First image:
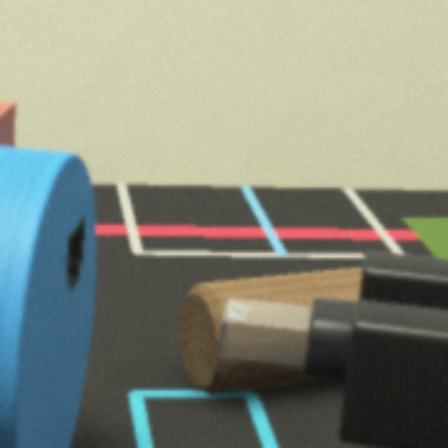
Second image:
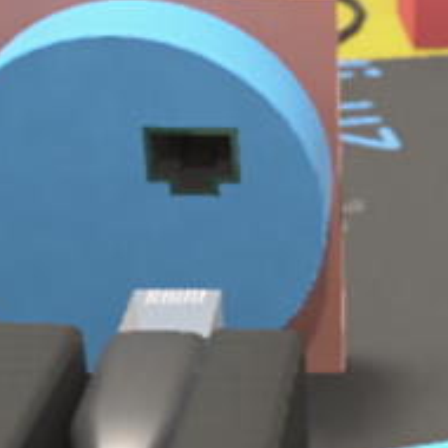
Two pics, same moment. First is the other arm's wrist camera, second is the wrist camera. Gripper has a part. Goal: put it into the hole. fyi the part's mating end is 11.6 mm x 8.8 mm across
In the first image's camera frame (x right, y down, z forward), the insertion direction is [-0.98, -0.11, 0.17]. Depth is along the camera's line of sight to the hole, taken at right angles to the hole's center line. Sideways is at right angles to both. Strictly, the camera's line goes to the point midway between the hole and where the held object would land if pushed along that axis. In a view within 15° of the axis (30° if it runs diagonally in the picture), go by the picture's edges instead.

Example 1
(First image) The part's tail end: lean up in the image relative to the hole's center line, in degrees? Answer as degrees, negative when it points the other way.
0

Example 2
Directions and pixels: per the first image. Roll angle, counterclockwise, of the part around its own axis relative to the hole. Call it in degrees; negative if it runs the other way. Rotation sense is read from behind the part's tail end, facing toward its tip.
0

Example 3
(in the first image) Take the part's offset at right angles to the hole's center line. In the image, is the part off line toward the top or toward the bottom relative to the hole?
Toward the bottom

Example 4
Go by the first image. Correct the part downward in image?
No

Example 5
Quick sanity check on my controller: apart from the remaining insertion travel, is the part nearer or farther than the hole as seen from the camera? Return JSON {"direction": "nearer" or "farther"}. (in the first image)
{"direction": "farther"}

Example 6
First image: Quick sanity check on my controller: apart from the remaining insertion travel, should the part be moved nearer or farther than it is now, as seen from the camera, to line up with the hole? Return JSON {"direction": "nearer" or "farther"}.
{"direction": "nearer"}
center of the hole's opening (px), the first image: [75, 250]
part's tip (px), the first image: [223, 326]
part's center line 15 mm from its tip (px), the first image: [309, 336]
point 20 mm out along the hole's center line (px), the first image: [188, 262]
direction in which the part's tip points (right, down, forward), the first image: [-0.98, -0.11, 0.17]
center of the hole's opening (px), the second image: [192, 155]
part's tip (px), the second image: [179, 309]
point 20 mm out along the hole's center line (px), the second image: [170, 211]
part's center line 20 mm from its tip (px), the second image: [155, 387]
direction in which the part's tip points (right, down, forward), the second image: [-0.07, -0.46, 0.89]
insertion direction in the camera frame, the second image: [-0.07, -0.46, 0.89]
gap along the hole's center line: 26.8 mm
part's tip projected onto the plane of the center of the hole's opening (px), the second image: [206, 225]
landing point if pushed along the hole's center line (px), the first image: [75, 310]

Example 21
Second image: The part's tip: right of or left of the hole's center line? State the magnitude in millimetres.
5.6 mm right

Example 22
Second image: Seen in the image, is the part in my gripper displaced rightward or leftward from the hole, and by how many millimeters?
Rightward, 5.6 mm
